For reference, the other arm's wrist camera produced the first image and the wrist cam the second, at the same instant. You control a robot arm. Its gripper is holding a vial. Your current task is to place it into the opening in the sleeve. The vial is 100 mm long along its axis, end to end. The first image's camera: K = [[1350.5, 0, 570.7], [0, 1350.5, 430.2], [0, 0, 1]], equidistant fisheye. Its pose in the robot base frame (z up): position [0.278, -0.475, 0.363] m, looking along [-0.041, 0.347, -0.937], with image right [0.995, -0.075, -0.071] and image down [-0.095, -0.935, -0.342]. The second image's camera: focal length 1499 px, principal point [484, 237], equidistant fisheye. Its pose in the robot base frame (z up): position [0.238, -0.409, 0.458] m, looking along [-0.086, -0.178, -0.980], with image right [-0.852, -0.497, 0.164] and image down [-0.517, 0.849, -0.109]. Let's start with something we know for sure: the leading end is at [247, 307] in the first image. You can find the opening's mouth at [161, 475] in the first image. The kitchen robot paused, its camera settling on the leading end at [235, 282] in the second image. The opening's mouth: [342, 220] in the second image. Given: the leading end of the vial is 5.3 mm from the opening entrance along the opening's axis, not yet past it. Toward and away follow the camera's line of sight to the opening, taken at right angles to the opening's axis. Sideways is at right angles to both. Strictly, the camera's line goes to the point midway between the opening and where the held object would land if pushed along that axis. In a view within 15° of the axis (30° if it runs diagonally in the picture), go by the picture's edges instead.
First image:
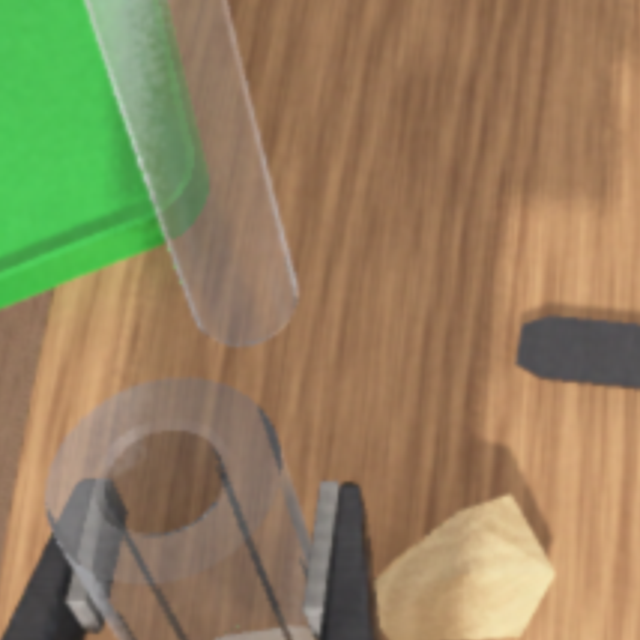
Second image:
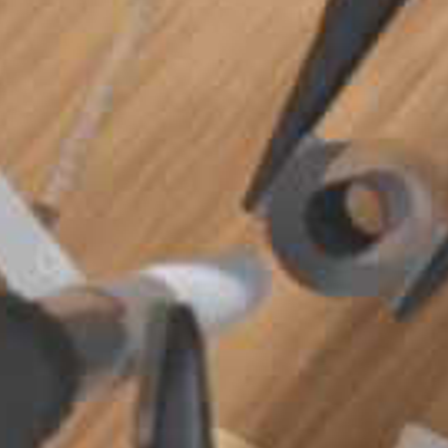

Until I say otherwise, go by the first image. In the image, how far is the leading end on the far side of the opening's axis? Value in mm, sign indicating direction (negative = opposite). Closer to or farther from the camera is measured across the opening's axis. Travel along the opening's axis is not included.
10.1
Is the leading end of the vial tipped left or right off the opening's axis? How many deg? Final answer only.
1° right
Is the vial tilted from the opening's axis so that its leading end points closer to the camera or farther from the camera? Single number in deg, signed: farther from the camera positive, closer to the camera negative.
2
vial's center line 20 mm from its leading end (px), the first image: [198, 145]
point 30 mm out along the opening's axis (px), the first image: [56, 230]
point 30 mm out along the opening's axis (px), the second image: [307, 238]
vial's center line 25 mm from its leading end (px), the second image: [196, 297]
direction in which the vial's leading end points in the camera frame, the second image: [0.02, -0.04, 1.00]
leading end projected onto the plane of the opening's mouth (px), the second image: [243, 278]
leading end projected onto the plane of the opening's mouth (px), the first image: [258, 345]
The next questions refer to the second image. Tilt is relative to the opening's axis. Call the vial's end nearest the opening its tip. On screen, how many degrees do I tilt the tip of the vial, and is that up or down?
2°, up
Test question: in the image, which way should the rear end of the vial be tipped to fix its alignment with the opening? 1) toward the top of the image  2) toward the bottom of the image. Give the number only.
2
